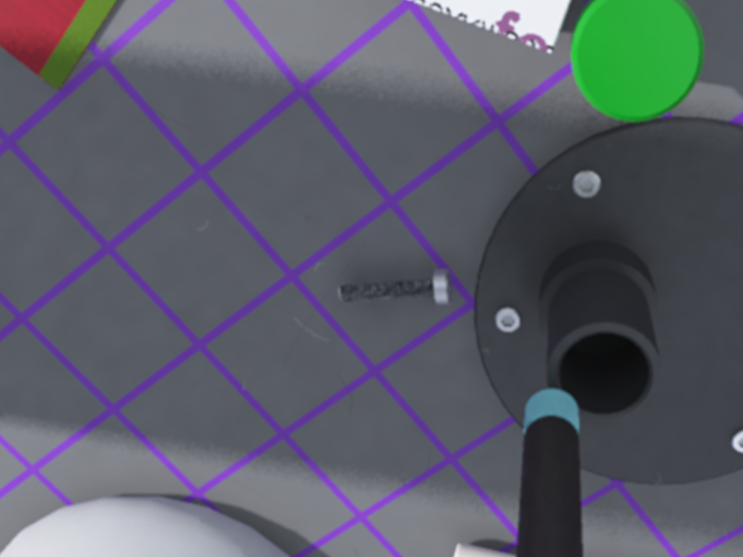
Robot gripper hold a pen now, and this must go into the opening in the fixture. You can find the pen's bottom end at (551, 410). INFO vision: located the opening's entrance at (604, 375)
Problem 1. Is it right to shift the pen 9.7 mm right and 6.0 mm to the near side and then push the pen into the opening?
Yes. It's already straight, so go ahead.
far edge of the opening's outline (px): (605, 416)
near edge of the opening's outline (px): (603, 334)
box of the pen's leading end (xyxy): [530, 391, 572, 428]
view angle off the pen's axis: 27 degrees
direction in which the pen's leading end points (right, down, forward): [0.03, -0.45, 0.89]
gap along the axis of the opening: 1.1 mm
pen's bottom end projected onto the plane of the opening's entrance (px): (551, 407)
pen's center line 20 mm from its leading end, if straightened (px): (550, 466)
